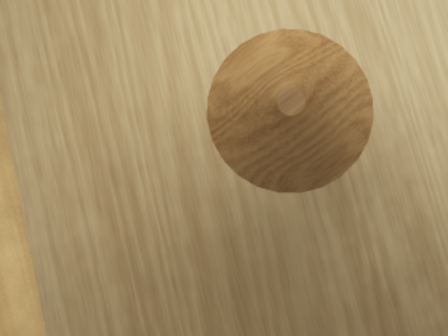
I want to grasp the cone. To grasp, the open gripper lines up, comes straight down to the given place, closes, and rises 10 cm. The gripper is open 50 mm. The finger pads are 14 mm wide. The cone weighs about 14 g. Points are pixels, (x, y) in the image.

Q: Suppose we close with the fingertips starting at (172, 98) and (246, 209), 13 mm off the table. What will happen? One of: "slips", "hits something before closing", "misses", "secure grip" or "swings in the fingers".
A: misses
